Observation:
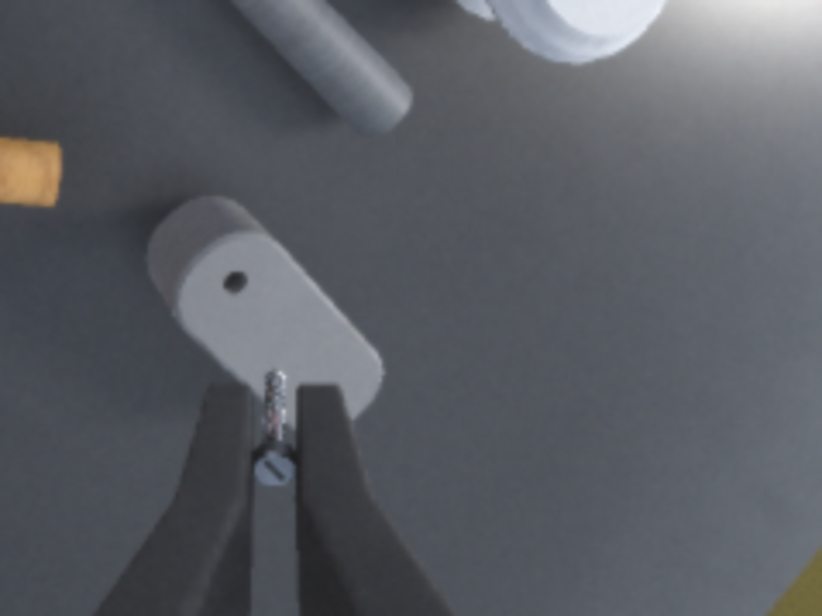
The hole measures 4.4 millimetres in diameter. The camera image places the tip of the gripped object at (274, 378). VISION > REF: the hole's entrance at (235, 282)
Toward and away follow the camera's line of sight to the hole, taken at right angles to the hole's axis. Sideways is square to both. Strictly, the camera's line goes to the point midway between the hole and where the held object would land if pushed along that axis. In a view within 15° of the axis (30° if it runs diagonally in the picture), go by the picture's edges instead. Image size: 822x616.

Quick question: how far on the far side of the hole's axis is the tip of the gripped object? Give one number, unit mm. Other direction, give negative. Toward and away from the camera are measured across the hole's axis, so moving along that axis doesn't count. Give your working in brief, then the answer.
Leading end at (274, 378), hole at (235, 282)
Gap along the axis ≈ 21.1 mm
Pushed straight in, it lands at (227, 315)
Its miss has a component of 21.2 px away from the camera
Scale that way ≈ 4.84 px/mm
Offset = 21.2 / 4.84 = 4.4 mm
Final answer: 4.4

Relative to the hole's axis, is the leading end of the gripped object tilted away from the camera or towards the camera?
Away

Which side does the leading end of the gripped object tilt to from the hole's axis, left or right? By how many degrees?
Right, 18°

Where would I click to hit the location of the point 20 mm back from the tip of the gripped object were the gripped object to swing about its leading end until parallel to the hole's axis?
(331, 453)
